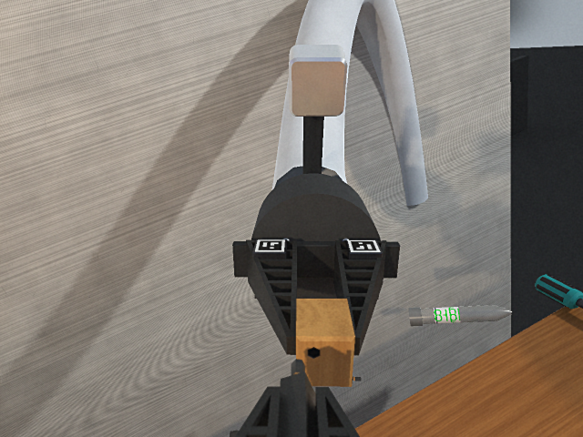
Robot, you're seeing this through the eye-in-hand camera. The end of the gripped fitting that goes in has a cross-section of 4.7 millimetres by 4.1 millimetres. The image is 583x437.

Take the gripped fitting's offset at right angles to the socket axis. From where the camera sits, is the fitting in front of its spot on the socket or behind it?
in front

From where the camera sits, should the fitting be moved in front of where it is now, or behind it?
behind

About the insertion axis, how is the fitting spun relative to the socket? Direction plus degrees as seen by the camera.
CCW 21°

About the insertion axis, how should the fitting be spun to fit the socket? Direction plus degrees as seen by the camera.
CW 21°

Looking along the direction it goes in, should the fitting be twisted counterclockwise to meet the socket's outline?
No.

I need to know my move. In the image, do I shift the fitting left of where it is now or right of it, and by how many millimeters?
Right of it, 5.5 mm

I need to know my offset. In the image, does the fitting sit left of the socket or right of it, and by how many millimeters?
Left of it, 5.5 mm

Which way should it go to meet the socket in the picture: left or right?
Right
